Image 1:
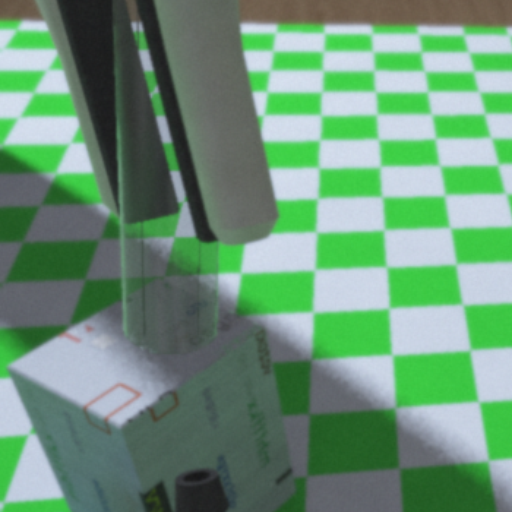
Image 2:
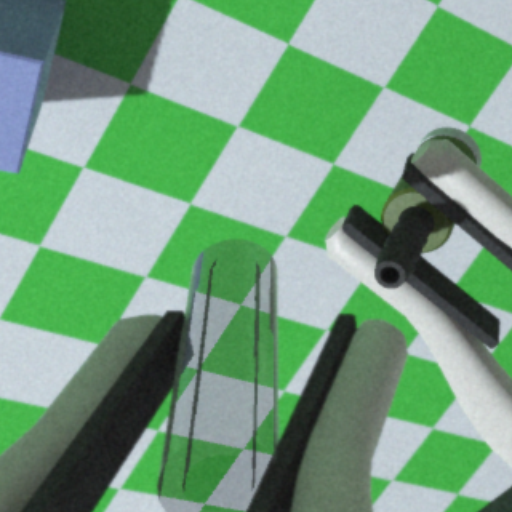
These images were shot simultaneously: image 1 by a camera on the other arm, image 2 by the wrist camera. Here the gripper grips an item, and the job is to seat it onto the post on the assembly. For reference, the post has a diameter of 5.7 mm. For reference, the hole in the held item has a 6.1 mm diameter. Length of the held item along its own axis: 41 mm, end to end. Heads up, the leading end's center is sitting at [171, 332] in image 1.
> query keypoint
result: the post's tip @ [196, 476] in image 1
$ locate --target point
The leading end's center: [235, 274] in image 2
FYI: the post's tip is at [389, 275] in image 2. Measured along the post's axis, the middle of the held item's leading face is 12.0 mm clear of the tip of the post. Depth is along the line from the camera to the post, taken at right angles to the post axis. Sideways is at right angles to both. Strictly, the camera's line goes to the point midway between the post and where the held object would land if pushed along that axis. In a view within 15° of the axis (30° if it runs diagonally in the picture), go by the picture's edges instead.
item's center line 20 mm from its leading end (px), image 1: [170, 179]
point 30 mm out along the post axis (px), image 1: [150, 200]
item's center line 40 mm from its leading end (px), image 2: [220, 475]
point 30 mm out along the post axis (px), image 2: [324, 404]
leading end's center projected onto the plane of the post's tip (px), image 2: [269, 232]
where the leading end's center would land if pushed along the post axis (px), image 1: [186, 424]

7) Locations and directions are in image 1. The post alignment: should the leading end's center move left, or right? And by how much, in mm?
0 mm

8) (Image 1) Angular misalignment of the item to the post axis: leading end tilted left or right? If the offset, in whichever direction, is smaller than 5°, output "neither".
left

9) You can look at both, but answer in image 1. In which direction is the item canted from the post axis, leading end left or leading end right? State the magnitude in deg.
left, 7.3°

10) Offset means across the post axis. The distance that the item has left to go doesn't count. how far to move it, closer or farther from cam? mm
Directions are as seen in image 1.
closer, 18 mm

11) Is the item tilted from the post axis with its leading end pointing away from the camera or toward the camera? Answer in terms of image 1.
away

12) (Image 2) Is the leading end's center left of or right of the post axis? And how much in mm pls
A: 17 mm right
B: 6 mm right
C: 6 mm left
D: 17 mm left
D

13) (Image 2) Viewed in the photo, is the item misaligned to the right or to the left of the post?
Left
